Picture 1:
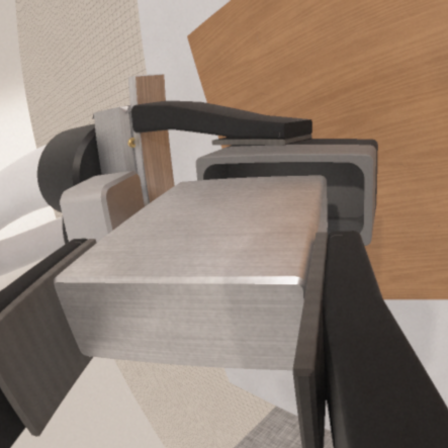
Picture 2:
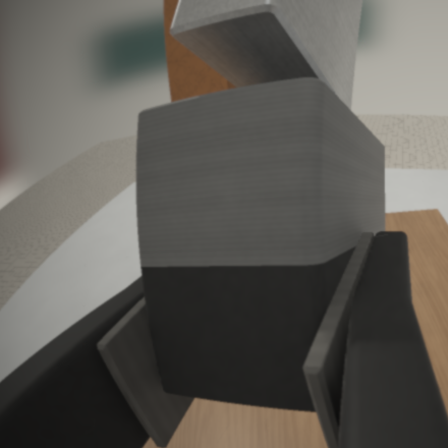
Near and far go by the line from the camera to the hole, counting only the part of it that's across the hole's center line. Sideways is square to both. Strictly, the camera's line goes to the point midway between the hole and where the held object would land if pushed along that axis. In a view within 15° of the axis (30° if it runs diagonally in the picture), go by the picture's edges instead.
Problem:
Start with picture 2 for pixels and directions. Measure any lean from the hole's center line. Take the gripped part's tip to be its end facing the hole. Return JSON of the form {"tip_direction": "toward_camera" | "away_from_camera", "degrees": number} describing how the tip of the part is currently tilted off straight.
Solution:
{"tip_direction": "toward_camera", "degrees": 6}
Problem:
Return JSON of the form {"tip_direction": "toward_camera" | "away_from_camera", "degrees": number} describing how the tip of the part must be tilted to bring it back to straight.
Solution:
{"tip_direction": "away_from_camera", "degrees": 6}
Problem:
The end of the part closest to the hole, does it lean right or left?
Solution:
It leans left.
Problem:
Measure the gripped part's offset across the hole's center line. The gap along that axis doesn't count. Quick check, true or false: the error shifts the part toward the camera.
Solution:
True
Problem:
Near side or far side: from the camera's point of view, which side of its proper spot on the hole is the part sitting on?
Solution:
Near side
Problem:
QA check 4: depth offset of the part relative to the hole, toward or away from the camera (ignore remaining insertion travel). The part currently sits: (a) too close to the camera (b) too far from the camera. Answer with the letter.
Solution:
a
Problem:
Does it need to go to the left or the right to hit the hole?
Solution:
right
